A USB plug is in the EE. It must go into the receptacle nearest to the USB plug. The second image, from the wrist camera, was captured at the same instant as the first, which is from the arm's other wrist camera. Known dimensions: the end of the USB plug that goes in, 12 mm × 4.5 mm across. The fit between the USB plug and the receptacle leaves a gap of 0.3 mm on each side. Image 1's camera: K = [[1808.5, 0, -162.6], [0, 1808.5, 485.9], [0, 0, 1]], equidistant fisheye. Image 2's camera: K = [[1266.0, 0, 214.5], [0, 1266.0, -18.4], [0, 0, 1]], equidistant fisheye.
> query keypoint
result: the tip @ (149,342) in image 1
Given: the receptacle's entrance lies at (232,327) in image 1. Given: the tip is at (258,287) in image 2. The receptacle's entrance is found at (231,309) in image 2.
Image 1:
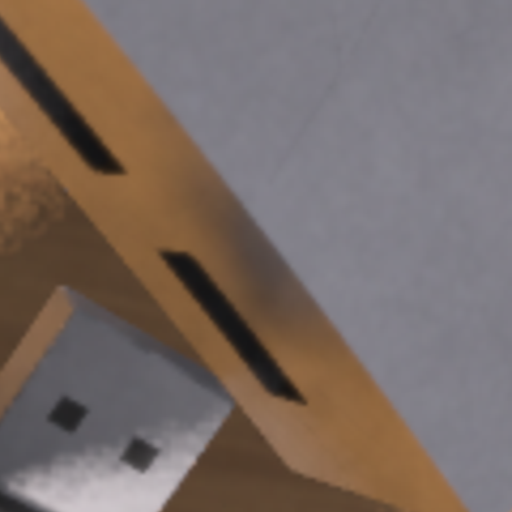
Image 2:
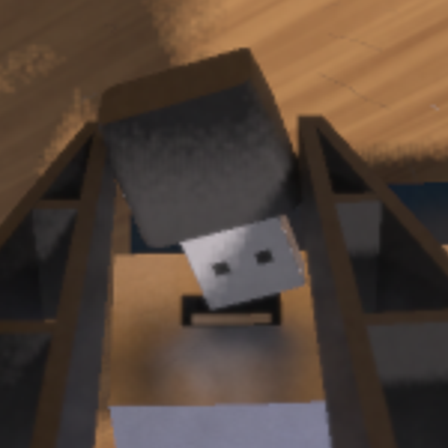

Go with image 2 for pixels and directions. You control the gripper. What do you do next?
Swing the USB plug's tail end 19° right and 18° closer to the camera, pivoting on its tip. Shift the USB plug 3.2 mm left. Then guide it straight in.
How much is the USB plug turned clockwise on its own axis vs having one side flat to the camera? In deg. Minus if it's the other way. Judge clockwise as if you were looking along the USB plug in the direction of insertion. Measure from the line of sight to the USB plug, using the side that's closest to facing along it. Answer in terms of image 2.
14
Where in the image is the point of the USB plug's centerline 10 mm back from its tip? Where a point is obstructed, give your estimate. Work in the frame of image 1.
(56,477)
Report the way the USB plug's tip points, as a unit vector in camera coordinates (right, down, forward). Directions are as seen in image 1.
[0.52, -0.79, -0.32]
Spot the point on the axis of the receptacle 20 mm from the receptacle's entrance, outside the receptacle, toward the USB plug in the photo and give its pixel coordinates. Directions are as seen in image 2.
(231,210)
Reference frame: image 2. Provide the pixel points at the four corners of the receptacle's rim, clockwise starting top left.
(180,294), (280,291), (283,325), (180,327)
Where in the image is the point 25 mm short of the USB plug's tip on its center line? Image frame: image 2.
(187,117)
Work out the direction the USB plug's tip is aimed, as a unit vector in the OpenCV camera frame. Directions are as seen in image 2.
[0.33, 0.87, 0.37]
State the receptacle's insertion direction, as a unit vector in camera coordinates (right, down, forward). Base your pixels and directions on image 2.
[0.01, 0.75, 0.66]
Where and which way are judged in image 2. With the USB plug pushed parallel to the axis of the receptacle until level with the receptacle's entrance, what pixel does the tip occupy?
(257,309)
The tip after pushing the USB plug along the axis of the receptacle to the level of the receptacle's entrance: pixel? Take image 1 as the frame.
(202,288)
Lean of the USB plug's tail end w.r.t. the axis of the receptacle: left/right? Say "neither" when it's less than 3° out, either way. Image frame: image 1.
right
